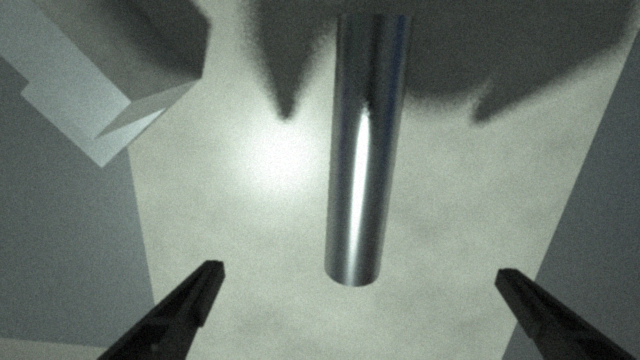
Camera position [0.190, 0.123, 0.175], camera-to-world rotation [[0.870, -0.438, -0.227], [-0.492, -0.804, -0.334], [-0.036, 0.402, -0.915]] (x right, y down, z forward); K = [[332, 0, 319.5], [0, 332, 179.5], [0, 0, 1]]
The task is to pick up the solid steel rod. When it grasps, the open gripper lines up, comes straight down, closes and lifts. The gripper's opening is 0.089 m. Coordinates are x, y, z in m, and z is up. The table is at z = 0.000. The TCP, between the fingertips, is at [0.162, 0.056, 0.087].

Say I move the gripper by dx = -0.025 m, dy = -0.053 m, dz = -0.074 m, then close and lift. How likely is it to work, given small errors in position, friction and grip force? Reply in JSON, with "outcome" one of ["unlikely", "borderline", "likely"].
{"outcome": "unlikely"}

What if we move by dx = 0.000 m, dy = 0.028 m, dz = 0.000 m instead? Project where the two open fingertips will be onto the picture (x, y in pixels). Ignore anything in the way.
[171, 202] and [465, 209]

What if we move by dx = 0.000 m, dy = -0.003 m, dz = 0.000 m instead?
[230, 275] and [498, 283]

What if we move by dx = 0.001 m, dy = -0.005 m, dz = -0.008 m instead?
[241, 263] and [491, 270]

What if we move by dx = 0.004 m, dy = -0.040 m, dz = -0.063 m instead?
[308, 243] and [474, 248]

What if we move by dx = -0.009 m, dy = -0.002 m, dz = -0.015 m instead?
[221, 256] and [455, 262]
